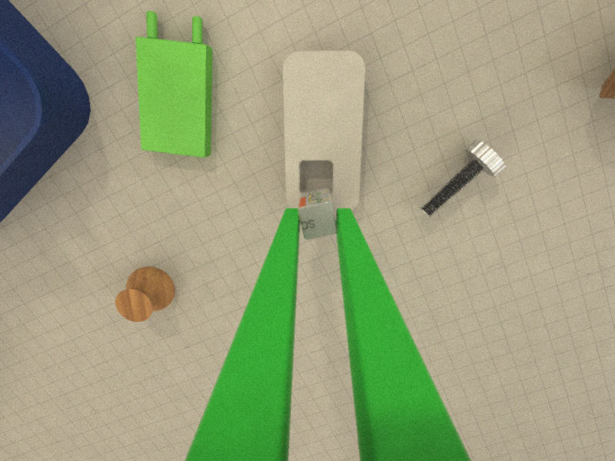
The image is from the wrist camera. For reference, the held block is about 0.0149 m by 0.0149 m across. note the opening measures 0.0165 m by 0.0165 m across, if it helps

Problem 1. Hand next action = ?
Swing the held block's rear end 3° left, pivoting on its tip. Roll it 12° clockwise, as seen from its rear end. Shift the held block 13 mm up in the image. Then guide it straight in.

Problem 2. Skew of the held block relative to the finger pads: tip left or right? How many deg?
0°

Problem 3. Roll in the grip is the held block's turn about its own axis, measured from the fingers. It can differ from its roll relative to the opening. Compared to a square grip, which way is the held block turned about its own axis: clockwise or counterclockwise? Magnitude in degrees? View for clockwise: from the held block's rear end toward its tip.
Counterclockwise, 12°
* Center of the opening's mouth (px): (316, 177)
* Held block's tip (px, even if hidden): (316, 204)
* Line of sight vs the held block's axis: 14°
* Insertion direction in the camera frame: [0.06, -0.33, 0.94]
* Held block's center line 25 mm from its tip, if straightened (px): (314, 219)
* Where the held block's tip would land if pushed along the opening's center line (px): (317, 204)
